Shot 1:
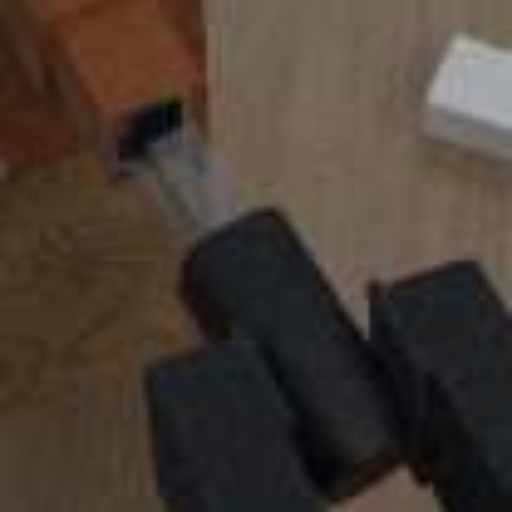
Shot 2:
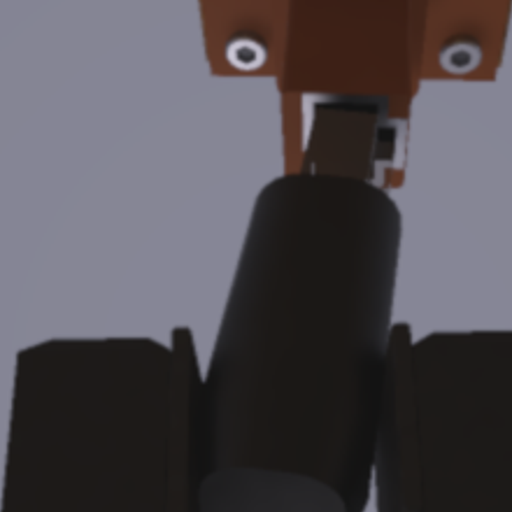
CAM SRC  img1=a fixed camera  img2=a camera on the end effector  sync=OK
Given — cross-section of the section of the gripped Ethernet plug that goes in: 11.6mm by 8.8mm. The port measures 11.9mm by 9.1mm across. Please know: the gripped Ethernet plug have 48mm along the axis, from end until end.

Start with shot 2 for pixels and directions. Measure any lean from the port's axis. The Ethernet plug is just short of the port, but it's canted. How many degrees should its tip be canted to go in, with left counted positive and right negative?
+5°
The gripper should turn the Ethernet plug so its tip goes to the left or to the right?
So the tip goes to the left.
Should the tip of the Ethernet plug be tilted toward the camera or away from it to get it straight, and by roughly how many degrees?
Toward the camera, 10°
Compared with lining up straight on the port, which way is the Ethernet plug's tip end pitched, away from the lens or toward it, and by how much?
Away from the lens, 10°
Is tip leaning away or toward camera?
away
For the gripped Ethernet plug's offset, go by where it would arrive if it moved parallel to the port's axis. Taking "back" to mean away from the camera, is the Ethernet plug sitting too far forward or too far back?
too far forward
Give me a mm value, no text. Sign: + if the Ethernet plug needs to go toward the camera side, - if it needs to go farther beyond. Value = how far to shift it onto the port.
-0.8
